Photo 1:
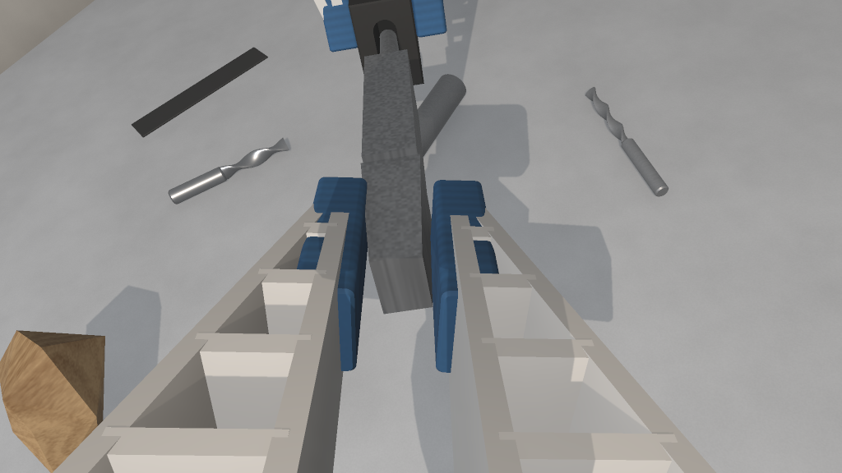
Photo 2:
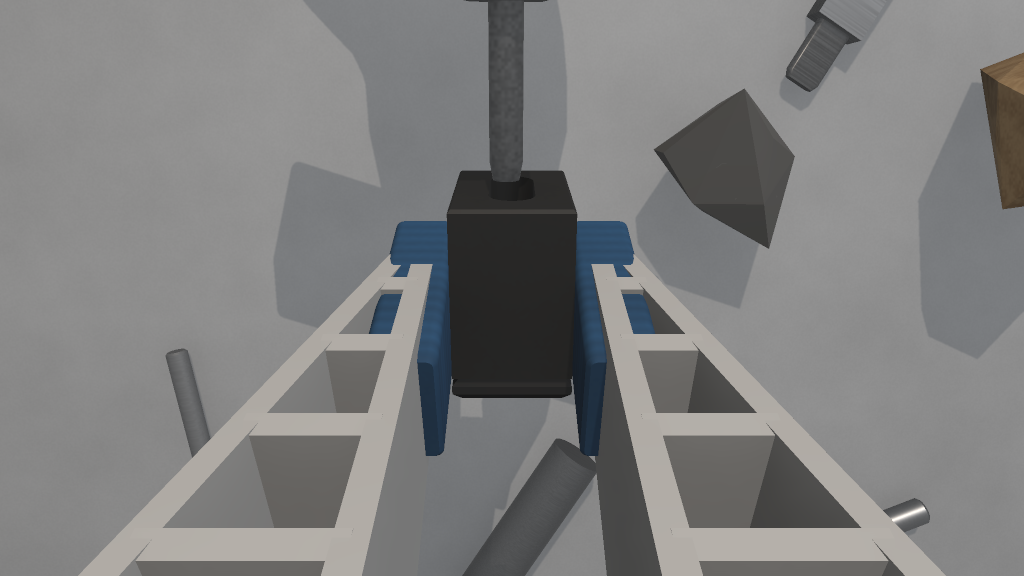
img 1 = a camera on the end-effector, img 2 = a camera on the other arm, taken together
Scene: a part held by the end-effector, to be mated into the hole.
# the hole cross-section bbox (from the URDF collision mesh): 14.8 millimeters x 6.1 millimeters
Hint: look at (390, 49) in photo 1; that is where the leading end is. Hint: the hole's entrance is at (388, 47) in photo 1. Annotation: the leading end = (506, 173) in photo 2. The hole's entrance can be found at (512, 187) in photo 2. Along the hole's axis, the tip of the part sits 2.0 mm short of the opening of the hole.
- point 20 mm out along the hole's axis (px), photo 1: (389, 82)
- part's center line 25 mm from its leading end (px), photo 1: (393, 95)
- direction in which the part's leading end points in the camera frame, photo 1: [-0.06, -0.66, 0.75]
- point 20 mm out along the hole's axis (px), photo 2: (512, 32)
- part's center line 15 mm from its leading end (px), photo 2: (506, 57)
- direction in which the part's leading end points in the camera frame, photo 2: [0.00, 0.94, 0.35]
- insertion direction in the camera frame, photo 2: [0.00, 0.94, 0.35]
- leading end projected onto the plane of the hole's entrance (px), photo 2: (506, 187)
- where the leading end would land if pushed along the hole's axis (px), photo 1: (390, 46)

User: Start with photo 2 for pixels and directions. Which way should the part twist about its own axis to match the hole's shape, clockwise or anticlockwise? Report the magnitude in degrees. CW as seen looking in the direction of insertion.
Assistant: 0°

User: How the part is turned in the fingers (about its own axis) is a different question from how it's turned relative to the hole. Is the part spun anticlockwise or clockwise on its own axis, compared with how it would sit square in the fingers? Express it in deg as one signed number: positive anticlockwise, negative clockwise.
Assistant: 11
